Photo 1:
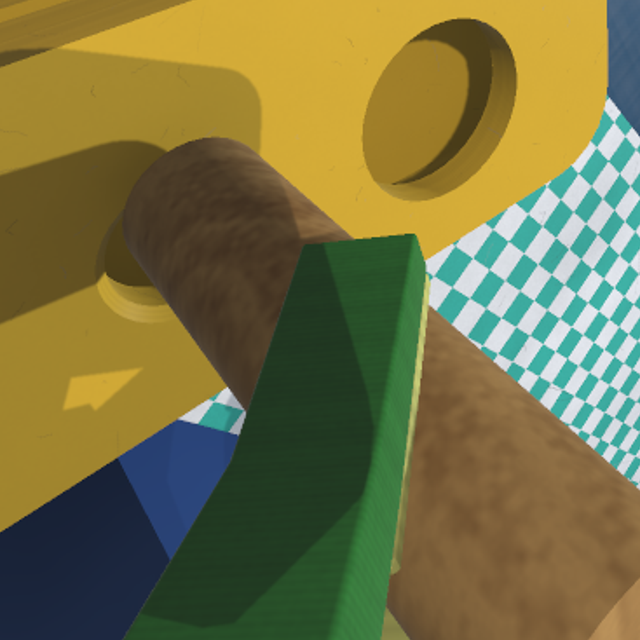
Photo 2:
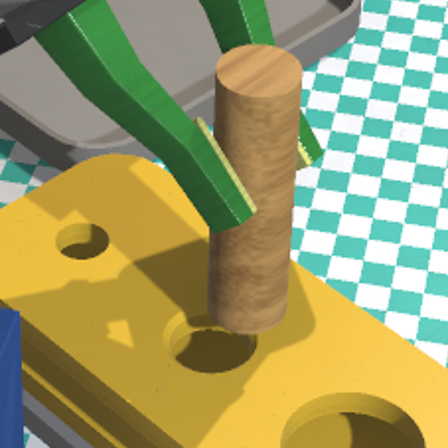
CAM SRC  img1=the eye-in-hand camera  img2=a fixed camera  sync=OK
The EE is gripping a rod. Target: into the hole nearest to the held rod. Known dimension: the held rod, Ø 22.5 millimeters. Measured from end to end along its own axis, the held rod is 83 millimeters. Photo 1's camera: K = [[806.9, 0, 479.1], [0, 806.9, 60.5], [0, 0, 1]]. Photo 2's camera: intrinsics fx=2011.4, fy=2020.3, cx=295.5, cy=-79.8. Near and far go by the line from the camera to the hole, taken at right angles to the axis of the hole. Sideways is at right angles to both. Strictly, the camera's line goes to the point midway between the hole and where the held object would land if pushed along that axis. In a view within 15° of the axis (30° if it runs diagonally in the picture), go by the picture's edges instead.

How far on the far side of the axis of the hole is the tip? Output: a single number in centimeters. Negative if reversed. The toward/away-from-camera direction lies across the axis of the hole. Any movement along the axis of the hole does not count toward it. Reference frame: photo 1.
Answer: -1.0
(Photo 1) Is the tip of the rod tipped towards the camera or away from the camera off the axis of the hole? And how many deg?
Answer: 0 deg
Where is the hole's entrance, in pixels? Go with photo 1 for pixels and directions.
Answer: [182, 248]
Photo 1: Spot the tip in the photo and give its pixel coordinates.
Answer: [199, 206]
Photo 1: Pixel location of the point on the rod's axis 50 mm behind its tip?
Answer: [390, 414]
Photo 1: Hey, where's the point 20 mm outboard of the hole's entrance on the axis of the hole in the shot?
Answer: [237, 316]
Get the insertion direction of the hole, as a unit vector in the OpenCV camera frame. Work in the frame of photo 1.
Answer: [-0.65, -0.33, 0.69]
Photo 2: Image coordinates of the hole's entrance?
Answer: [210, 338]
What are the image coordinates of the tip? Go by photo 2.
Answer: [246, 305]
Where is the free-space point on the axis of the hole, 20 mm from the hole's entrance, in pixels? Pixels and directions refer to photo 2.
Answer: [212, 285]
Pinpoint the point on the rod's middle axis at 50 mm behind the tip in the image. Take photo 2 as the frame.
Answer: [254, 168]
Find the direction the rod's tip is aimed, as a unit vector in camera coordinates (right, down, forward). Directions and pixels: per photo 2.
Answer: [-0.05, 0.84, 0.55]
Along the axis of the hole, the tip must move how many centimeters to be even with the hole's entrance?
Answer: 0.7 cm
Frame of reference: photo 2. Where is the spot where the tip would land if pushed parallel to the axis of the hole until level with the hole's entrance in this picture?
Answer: [245, 323]
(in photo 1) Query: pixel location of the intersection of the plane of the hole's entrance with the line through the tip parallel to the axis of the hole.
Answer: [181, 185]
